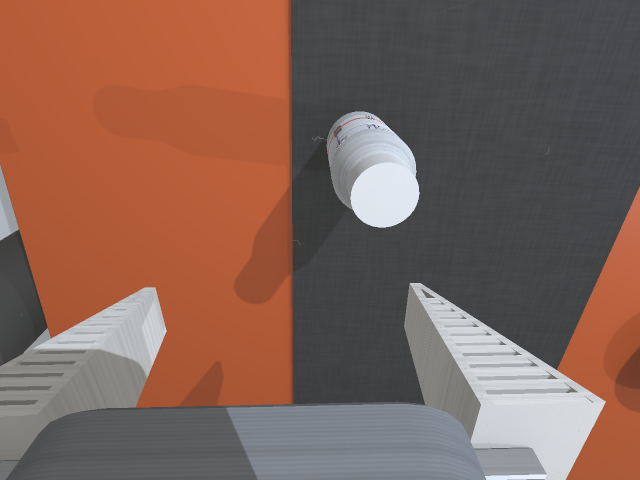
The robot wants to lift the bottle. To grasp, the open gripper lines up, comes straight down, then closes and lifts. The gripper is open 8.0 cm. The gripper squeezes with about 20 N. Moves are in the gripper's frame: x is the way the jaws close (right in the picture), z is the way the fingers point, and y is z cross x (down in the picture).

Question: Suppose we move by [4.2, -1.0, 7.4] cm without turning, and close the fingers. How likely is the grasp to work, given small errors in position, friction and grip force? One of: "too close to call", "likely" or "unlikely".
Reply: likely

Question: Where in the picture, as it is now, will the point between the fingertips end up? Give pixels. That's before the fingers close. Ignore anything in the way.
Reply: [377, 198]

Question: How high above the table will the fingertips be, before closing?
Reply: 6.6 cm

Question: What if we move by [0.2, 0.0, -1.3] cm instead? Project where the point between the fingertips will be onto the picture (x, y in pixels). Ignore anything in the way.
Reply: [287, 335]

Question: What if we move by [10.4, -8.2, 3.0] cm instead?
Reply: [624, 20]

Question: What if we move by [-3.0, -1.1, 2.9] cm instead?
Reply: [208, 237]

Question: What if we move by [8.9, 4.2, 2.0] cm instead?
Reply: [499, 354]

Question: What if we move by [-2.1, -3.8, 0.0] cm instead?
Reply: [201, 199]

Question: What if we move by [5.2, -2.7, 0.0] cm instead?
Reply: [456, 231]

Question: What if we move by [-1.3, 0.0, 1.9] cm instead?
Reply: [254, 276]
